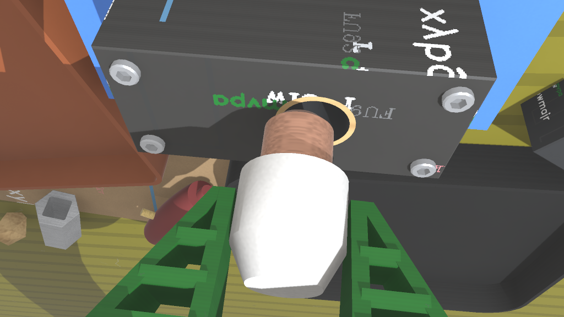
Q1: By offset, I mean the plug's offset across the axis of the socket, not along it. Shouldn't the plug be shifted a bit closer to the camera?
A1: No
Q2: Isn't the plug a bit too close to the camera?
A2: Yes
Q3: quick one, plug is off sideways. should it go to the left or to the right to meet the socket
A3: to the right
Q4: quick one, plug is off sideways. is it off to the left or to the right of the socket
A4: to the left
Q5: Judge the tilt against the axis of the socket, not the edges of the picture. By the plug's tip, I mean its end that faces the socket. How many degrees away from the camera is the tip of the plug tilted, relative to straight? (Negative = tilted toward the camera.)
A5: -3°
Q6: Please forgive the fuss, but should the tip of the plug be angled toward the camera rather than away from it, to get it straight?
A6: No
